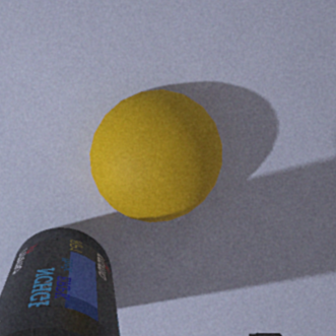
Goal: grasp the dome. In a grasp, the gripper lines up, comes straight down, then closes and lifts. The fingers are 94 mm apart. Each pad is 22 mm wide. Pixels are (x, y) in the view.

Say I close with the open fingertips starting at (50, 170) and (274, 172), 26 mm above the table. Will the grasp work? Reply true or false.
false
